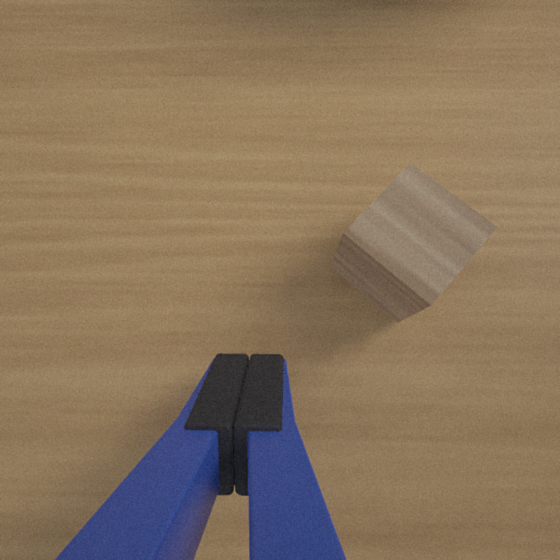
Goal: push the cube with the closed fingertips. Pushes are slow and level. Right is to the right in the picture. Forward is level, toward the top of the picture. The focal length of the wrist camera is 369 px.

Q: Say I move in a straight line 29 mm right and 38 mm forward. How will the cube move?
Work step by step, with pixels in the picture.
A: The push goes from (249, 380) to (349, 251).
In the picture, it goes mostly up.
The center of mass is at (403, 248). Projected to the push's height, it's at (397, 255).
The push's line passes left of the center of mass.
Pushing up, left of the center of mass, turns it clockwise.
Answer: It slides, and turns clockwise by about 35° (seen from above).

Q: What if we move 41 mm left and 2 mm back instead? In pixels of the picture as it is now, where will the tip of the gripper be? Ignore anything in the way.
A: (102, 386)

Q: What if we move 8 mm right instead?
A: (277, 380)

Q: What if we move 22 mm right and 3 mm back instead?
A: (327, 391)

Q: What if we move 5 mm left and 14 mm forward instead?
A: (234, 331)

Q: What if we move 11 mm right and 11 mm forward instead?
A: (288, 341)
